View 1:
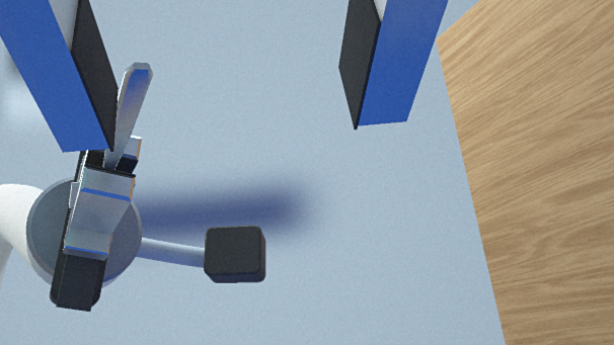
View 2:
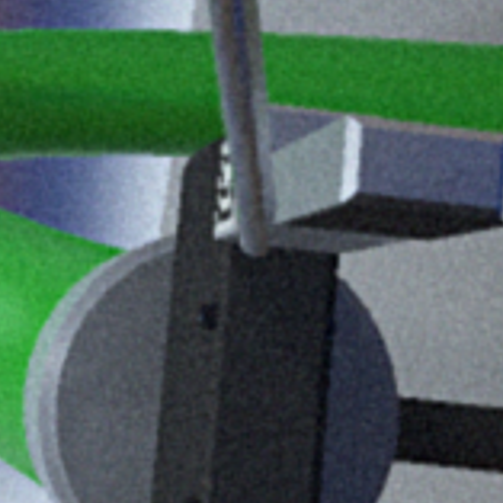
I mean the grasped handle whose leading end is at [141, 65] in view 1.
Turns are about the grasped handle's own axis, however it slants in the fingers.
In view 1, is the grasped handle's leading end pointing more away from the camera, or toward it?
Toward

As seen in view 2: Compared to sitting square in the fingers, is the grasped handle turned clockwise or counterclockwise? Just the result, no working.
Clockwise
